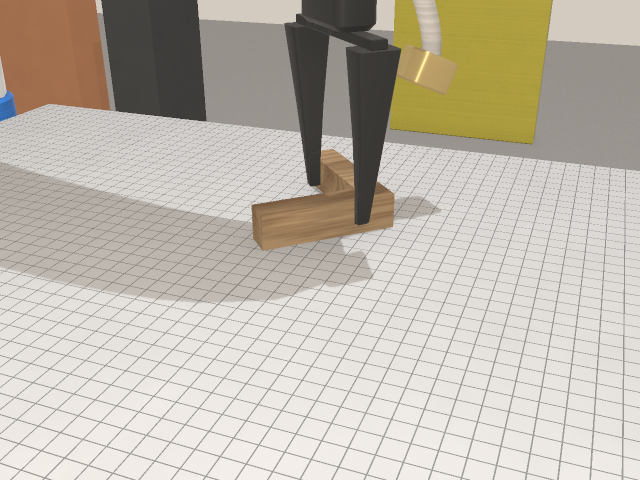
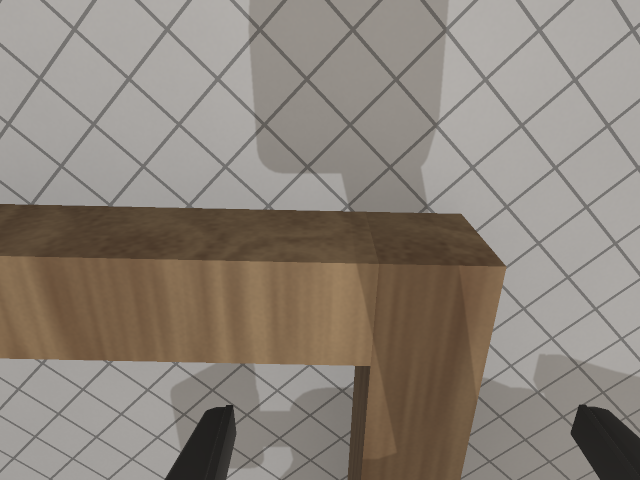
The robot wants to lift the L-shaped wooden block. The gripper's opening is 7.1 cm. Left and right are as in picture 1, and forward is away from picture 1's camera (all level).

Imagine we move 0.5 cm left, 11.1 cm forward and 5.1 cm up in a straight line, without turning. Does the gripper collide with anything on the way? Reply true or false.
false
